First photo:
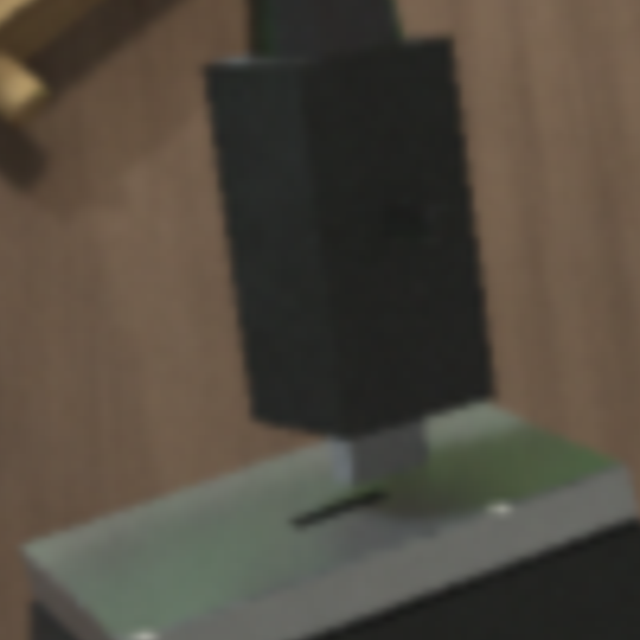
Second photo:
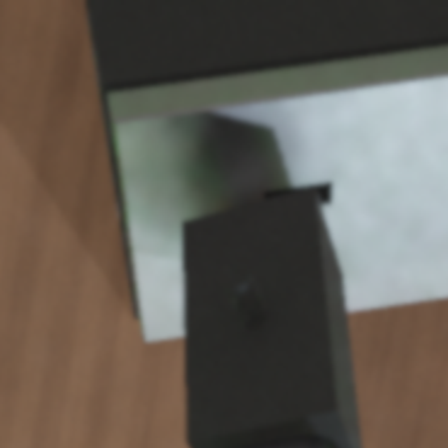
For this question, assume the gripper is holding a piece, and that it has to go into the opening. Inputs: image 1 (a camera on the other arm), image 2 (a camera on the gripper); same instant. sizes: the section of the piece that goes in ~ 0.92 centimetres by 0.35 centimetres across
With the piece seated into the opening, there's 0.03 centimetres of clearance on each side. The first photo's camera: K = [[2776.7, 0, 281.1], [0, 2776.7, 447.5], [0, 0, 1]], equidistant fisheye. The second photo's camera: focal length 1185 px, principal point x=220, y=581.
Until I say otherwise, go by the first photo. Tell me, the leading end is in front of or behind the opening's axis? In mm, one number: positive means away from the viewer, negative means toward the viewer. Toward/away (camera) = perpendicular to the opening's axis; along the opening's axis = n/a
1.9
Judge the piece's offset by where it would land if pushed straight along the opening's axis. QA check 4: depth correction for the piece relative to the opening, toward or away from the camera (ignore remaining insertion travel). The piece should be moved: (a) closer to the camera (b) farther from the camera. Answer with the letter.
a
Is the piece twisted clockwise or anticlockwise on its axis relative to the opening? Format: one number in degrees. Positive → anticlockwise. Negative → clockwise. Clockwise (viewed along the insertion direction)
15
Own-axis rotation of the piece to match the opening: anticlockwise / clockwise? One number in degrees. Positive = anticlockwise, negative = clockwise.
-15
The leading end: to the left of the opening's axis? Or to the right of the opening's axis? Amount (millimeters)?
5.0 mm right
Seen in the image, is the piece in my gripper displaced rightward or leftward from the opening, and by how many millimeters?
Rightward, 5.0 mm
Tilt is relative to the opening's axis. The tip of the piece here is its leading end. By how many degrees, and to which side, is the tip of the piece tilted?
7° to the left
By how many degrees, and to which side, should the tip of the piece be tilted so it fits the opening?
7° to the right
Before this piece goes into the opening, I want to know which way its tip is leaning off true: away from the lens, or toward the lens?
Toward the lens
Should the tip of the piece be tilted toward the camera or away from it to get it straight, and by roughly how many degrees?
Away from the camera, 2°
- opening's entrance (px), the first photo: x=338, y=508
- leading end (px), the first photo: x=382, y=472
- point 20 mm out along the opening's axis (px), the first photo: x=287, y=315
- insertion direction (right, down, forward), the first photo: [0.25, 0.93, 0.26]
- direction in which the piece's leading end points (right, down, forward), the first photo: [0.13, 0.96, 0.23]
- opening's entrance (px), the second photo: x=298, y=197
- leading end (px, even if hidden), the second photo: x=262, y=215
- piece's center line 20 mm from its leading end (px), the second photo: x=269, y=326
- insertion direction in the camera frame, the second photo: [-0.16, -0.86, 0.49]
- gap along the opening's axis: 1.8 mm
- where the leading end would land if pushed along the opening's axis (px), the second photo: x=259, y=205
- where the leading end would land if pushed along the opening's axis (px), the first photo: x=386, y=490
